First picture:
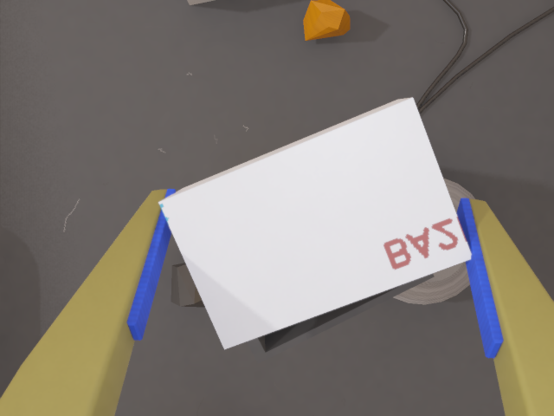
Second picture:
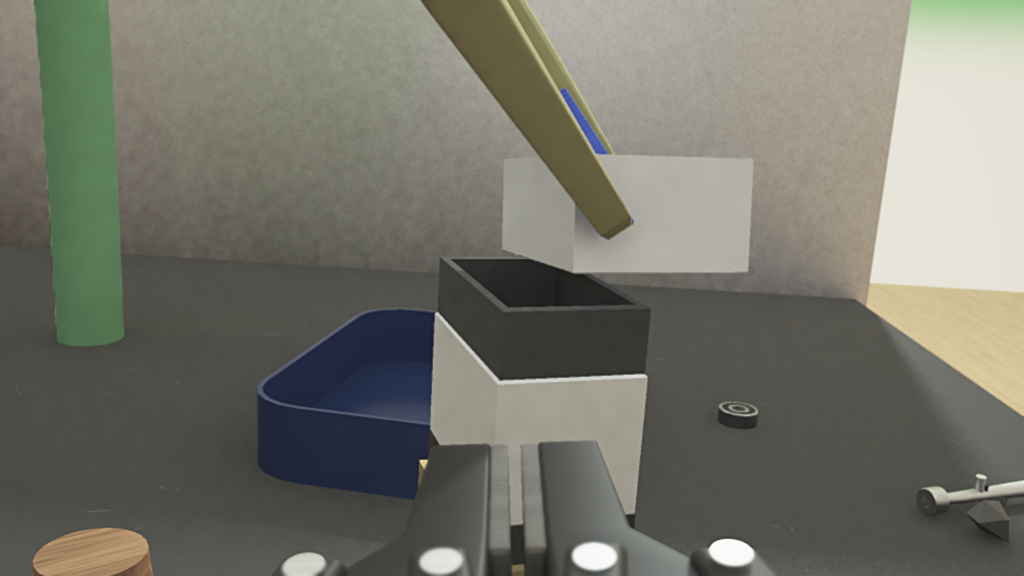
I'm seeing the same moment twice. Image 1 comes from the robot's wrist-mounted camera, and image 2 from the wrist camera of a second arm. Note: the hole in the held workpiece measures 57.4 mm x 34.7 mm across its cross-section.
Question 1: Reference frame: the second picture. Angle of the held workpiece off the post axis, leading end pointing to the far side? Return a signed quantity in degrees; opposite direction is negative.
-6
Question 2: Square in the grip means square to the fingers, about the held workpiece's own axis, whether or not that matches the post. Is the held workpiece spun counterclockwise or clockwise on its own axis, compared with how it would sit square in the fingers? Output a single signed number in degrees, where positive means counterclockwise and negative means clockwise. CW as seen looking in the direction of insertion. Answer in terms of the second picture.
+24
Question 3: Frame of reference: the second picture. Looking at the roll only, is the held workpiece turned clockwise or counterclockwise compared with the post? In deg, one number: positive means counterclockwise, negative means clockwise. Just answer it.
-4
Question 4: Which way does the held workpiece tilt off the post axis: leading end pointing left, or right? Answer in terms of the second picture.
right
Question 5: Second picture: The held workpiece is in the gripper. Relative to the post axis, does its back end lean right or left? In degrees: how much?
3° left
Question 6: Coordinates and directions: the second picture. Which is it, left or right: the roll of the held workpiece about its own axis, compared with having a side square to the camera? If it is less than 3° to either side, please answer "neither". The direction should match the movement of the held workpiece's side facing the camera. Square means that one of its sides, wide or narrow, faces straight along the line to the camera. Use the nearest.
right
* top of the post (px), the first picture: (320, 269)
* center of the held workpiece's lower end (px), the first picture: (314, 211)
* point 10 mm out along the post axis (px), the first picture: (324, 278)
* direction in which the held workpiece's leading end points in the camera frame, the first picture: [0.07, -0.17, 0.98]
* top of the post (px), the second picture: (535, 280)
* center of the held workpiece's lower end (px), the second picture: (611, 260)
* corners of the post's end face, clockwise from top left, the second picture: (439, 256), (559, 256), (651, 308), (503, 311)
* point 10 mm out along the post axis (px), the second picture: (538, 238)
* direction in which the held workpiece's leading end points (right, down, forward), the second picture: [-0.02, 0.99, 0.11]
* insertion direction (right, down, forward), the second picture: [-0.06, 0.97, 0.23]
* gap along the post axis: 6 mm
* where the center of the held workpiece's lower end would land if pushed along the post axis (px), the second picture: (609, 284)
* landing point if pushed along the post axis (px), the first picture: (312, 208)
